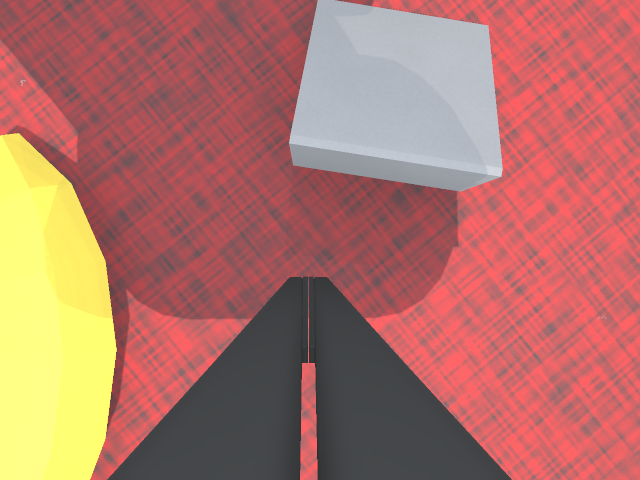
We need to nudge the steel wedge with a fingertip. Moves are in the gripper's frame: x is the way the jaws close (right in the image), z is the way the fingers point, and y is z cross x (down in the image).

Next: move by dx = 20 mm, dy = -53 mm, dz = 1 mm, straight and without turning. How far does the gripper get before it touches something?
About 33 mm
